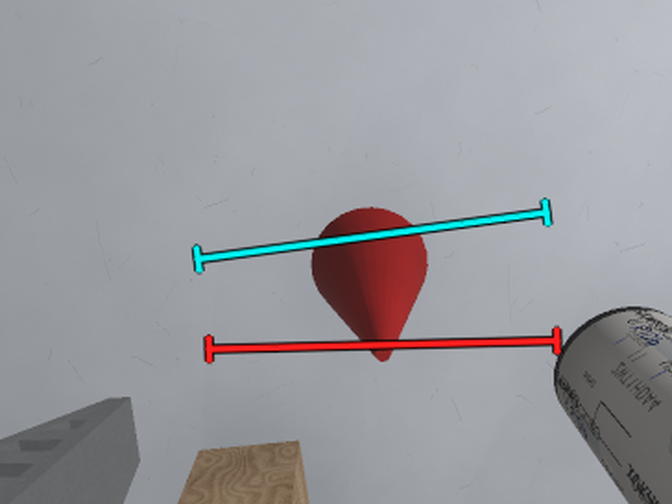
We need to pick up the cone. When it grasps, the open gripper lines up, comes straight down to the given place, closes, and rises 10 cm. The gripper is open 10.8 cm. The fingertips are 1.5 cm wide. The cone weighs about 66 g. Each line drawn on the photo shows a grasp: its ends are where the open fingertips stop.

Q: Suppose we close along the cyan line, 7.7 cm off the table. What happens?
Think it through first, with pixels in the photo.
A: Open fingertips: (197, 259) and (546, 212)
Way in: clear.
Between the pads: nothing. They close 1.8 cm to the side of it.
Answer: The fingers miss it, and close on air.
